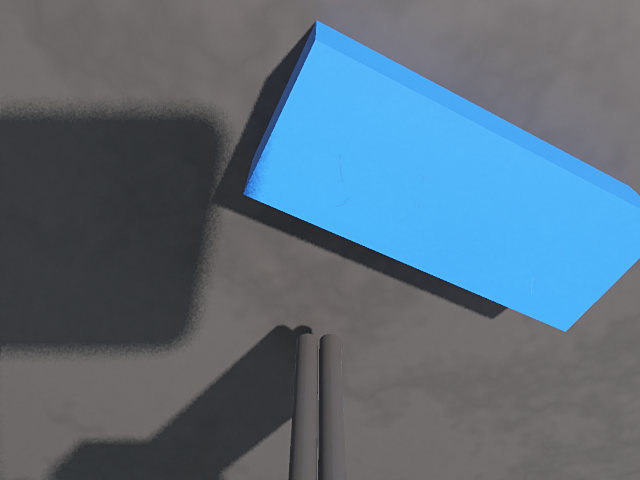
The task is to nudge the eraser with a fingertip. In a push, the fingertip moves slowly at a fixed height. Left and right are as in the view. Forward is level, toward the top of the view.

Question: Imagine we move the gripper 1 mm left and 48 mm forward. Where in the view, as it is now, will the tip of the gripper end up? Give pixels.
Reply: (310, 128)

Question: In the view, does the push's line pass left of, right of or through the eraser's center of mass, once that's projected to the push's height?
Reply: Left of it

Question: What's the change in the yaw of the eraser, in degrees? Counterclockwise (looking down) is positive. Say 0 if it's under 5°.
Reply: -32
